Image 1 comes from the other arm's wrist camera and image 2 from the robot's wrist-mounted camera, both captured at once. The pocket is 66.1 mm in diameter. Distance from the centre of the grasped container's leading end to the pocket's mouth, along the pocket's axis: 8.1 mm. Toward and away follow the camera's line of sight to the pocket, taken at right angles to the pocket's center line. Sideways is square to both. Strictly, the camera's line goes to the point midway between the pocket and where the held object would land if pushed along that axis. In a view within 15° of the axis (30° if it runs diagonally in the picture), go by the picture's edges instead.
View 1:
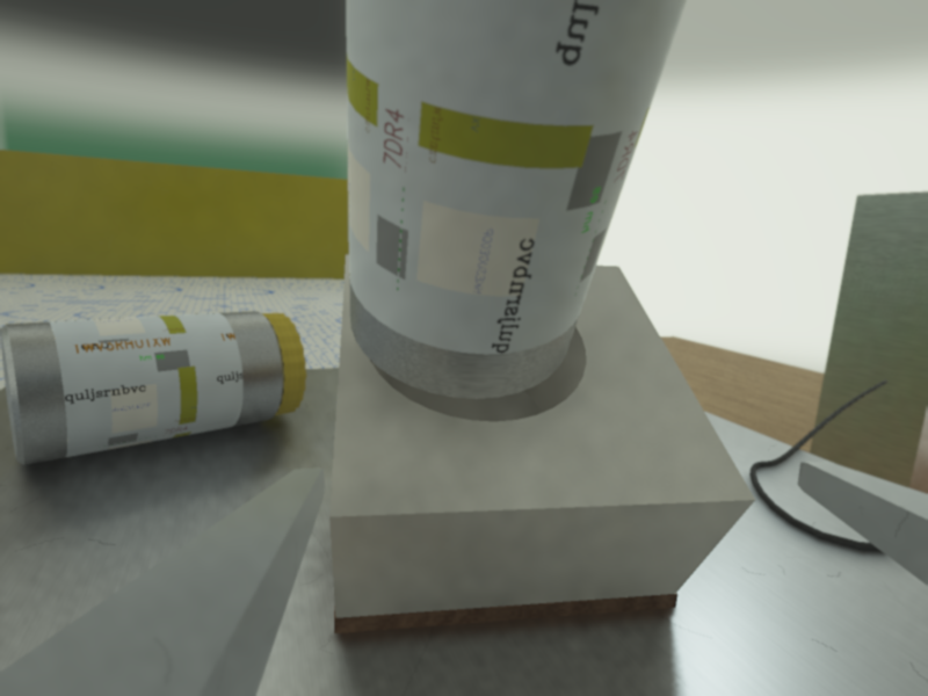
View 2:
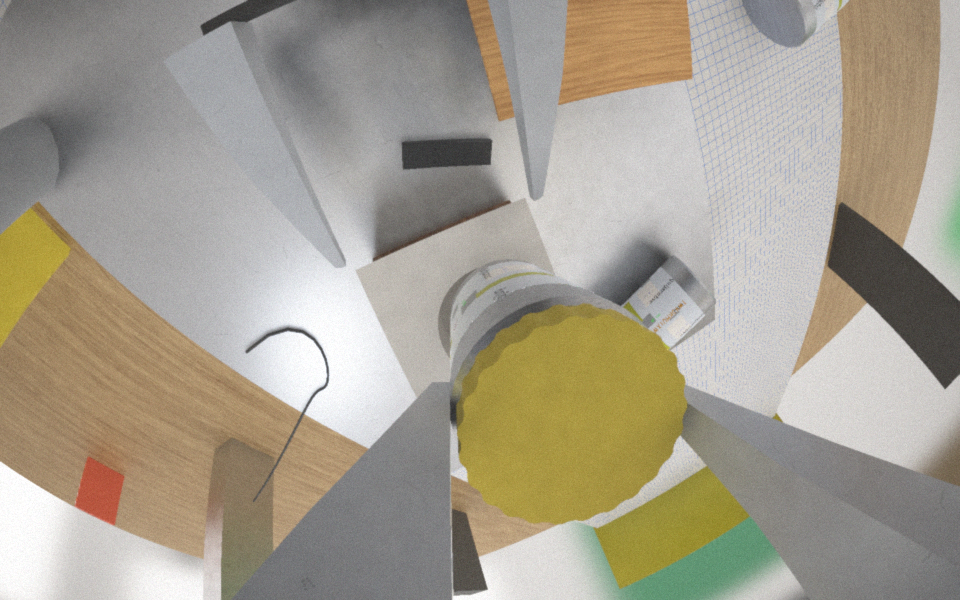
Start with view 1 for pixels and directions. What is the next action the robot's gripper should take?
Move the grasped container 5.2 mm right and 5.7 mm to the far side. Then slide it straight in.
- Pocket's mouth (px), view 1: (476, 336)
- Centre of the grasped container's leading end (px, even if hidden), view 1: (460, 323)
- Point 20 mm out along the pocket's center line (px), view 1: (487, 280)
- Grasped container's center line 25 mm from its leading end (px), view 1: (472, 246)
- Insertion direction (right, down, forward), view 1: [-0.13, 0.74, 0.66]
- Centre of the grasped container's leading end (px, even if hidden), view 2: (508, 316)
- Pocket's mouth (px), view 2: (498, 324)
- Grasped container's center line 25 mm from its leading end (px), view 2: (515, 328)
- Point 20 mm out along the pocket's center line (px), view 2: (502, 334)
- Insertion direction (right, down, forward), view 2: [-0.07, -0.19, 0.98]
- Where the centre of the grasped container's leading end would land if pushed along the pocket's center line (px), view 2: (506, 312)
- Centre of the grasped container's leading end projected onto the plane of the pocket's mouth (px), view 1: (456, 345)
